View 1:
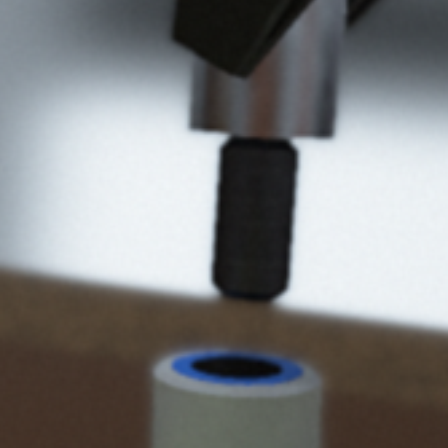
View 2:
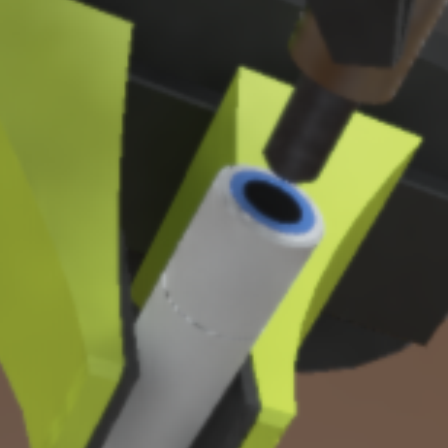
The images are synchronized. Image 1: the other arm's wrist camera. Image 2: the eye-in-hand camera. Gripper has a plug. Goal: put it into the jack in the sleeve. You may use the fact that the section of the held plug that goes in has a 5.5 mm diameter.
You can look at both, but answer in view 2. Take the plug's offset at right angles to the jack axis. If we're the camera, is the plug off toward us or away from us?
toward us
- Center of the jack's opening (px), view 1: [236, 367]
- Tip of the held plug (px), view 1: [248, 297]
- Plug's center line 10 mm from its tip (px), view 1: [259, 150]
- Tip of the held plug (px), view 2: [287, 170]
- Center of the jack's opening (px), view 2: [272, 202]
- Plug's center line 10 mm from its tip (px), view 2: [336, 76]
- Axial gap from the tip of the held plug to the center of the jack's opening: 4 mm
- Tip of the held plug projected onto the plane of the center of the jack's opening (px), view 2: [264, 208]
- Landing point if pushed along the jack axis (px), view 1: [247, 362]
